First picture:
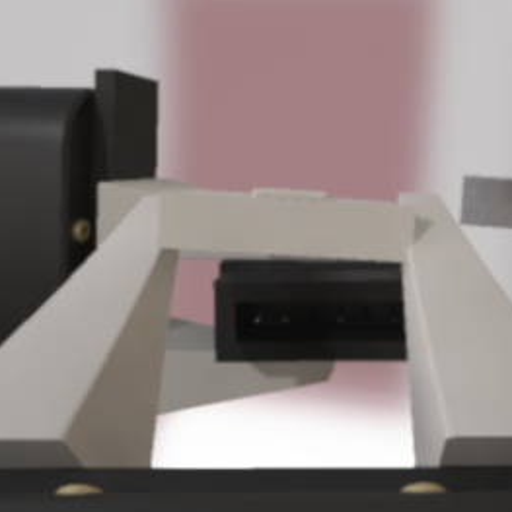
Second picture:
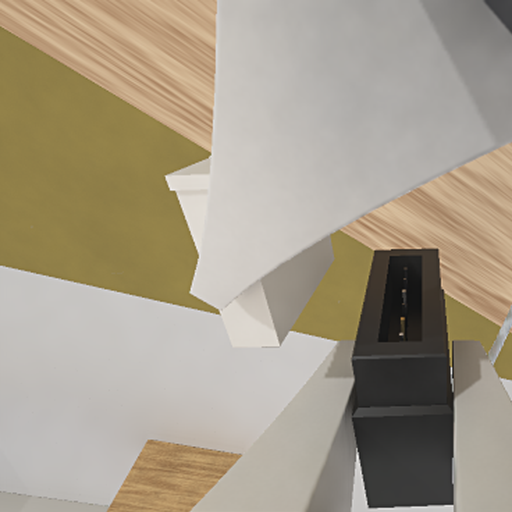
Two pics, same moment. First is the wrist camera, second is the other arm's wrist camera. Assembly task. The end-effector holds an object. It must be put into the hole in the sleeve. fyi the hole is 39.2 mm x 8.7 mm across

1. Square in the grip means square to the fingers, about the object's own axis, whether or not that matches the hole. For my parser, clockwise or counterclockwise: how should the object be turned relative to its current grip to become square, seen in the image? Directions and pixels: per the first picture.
counterclockwise
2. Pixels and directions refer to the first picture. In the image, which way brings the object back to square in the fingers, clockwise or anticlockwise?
anticlockwise
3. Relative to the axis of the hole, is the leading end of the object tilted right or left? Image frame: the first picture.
left
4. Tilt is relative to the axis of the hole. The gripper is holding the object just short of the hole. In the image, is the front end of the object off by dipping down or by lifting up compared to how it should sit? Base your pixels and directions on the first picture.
down
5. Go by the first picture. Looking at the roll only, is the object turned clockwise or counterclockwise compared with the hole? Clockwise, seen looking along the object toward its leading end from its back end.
clockwise
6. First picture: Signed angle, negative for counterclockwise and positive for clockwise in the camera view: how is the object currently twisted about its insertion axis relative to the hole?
4°
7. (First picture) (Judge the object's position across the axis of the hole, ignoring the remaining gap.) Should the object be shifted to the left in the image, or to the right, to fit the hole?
It should be shifted to the right.
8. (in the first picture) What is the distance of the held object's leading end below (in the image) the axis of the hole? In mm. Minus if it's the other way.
-23.1
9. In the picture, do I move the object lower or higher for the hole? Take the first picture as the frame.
Move it lower in the picture.
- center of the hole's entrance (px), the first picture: (326, 321)
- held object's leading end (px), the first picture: (292, 216)
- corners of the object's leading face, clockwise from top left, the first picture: (199, 189), (387, 201), (384, 241), (196, 230)
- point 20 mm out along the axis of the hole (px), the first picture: (323, 350)
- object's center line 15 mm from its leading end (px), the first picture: (290, 220)
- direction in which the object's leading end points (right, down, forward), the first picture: [-0.05, 0.00, 1.00]
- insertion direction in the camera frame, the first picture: [0.01, -0.04, 1.00]
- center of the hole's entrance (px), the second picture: (403, 291)
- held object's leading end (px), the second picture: (292, 296)
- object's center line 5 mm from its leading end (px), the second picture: (287, 275)
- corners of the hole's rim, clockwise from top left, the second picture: (389, 255), (422, 255), (422, 341), (377, 342)
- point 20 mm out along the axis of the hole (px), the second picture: (397, 207)
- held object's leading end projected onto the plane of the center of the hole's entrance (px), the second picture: (296, 309)
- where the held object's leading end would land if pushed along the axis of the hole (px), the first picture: (293, 214)
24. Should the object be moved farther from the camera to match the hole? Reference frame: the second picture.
Yes
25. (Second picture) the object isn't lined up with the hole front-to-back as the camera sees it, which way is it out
forward, toward the camera
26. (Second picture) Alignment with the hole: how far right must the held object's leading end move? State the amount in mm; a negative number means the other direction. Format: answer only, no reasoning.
24.0
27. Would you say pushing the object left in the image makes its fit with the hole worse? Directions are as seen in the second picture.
Yes
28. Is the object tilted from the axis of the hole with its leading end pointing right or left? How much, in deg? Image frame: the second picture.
1 degree right
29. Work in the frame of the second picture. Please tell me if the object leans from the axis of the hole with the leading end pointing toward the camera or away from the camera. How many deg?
3 degrees toward
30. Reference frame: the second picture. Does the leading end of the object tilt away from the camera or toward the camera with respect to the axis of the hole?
toward
